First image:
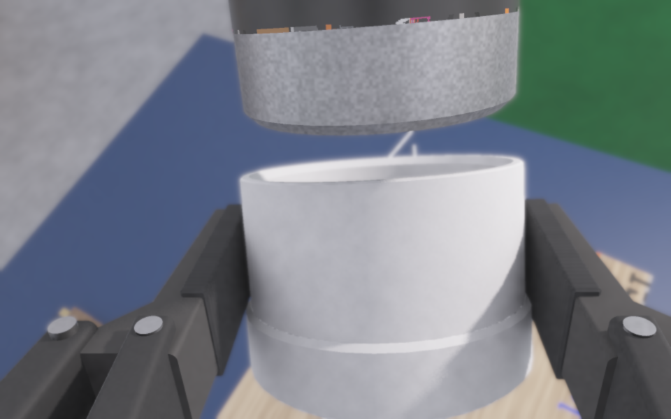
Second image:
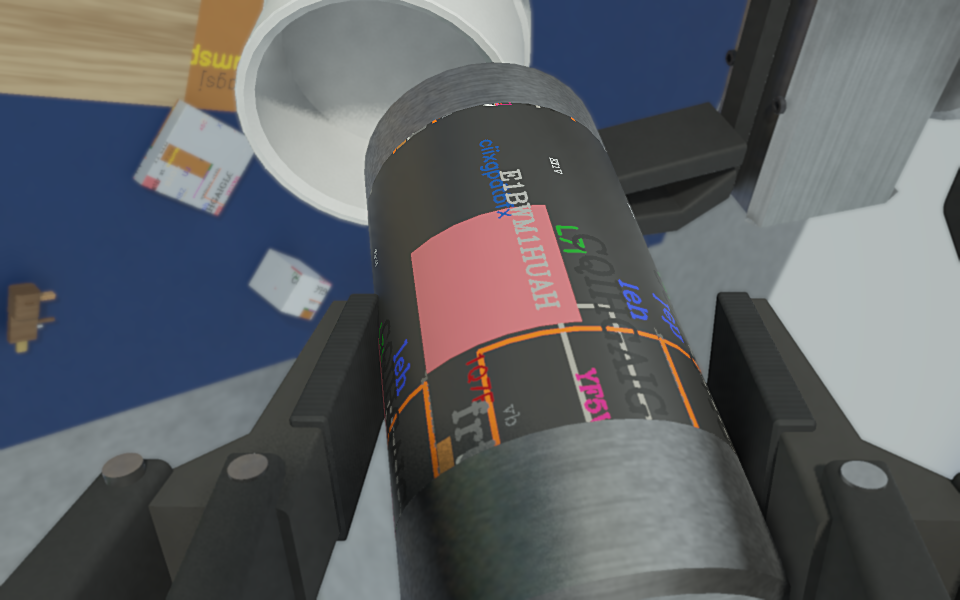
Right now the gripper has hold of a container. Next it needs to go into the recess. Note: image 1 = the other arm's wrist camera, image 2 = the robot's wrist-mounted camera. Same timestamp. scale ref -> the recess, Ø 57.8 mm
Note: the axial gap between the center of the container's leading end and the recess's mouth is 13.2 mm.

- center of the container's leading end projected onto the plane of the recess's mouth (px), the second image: (483, 125)
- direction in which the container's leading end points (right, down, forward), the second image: [-0.15, -0.74, 0.66]
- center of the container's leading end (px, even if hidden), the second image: (481, 162)
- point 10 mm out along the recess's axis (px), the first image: (375, 124)
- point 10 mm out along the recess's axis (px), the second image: (373, 151)
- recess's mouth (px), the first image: (378, 166)
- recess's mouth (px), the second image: (379, 124)
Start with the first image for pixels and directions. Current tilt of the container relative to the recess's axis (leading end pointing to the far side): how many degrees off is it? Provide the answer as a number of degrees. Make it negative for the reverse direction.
12
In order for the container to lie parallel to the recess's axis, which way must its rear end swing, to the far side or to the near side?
far side
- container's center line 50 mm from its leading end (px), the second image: (525, 339)
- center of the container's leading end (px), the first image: (376, 107)
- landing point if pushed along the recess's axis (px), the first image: (380, 175)
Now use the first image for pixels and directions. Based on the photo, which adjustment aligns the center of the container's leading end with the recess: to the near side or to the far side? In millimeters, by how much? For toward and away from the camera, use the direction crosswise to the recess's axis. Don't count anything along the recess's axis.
far side, 24.0 mm
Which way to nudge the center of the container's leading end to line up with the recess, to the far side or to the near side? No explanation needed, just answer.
far side
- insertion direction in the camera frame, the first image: [0.07, 0.99, 0.15]
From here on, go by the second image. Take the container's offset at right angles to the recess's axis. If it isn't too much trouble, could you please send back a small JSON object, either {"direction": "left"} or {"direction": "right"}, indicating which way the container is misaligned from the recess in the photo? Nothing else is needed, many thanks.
{"direction": "right"}
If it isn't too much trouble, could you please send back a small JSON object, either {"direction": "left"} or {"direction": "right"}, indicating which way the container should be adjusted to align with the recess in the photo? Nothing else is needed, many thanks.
{"direction": "left"}
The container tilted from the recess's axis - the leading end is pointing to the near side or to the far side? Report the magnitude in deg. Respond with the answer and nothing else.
far side, 2°
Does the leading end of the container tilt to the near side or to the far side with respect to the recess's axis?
far side
